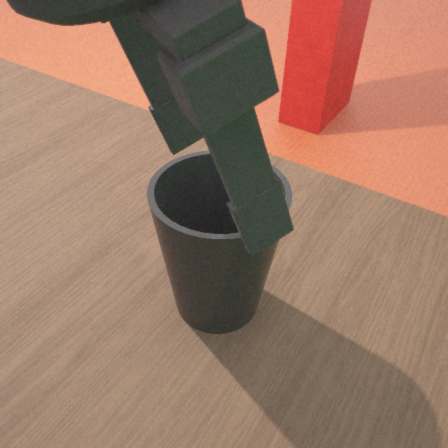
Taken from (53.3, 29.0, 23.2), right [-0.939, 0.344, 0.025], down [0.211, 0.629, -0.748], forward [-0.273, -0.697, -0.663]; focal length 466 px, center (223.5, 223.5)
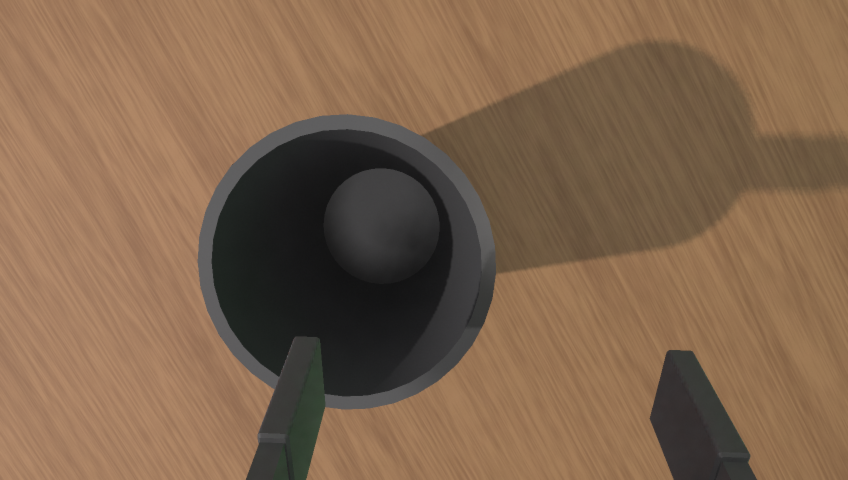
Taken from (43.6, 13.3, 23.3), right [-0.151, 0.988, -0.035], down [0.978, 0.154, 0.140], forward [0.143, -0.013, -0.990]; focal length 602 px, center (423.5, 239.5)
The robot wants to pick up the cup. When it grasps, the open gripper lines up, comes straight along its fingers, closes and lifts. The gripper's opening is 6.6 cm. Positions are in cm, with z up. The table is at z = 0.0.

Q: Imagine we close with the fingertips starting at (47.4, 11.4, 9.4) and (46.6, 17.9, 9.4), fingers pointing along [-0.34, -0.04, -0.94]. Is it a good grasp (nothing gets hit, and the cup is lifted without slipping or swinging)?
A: No.
